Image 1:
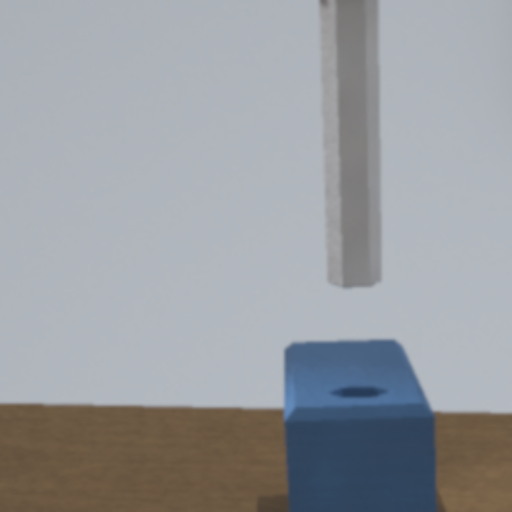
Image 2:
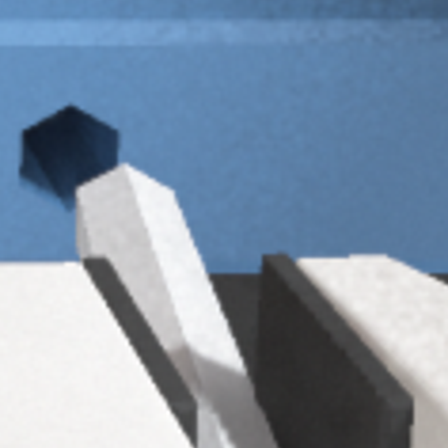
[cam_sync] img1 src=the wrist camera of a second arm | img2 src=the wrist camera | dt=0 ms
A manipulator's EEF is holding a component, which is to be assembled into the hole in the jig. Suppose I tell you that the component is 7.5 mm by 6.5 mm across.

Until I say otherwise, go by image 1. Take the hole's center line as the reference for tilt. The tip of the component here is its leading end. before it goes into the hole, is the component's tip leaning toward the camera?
no
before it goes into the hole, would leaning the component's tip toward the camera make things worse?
no
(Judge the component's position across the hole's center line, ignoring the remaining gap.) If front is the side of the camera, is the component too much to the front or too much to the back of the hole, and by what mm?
Too much to the back, 1 mm.
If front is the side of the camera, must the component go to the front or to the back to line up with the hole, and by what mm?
To the front, 1 mm.
